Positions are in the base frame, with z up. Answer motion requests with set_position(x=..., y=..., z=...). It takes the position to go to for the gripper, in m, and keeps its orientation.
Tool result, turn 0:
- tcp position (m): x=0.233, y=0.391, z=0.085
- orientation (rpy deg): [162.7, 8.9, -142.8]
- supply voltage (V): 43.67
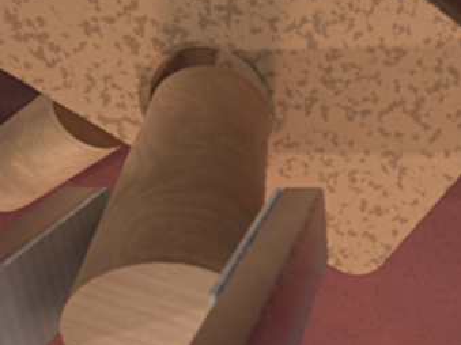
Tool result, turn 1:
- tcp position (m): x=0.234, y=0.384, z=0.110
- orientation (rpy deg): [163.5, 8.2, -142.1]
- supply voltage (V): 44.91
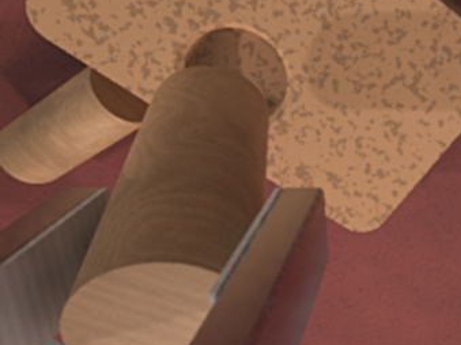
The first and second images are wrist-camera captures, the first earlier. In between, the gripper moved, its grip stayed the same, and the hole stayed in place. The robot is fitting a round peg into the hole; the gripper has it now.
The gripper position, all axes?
x=0.234, y=0.384, z=0.110
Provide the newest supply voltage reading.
44.91 V
